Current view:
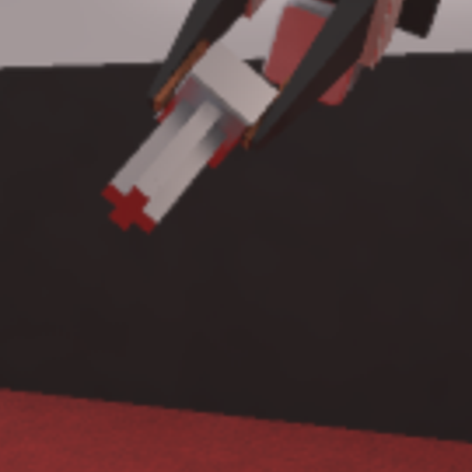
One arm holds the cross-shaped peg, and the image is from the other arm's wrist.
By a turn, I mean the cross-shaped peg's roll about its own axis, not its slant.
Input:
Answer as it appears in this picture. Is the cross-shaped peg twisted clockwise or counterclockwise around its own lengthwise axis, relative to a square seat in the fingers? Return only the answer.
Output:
Clockwise
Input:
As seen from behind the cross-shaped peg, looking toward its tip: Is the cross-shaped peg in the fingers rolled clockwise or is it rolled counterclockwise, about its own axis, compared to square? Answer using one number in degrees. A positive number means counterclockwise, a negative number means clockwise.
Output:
23
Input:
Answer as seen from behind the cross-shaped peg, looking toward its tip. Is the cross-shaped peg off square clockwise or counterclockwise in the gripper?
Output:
Counterclockwise
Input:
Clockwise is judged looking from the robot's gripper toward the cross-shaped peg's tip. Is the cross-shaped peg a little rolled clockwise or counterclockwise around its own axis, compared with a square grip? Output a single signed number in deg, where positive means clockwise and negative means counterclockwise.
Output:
-23
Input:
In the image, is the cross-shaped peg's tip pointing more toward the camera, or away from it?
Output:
Toward
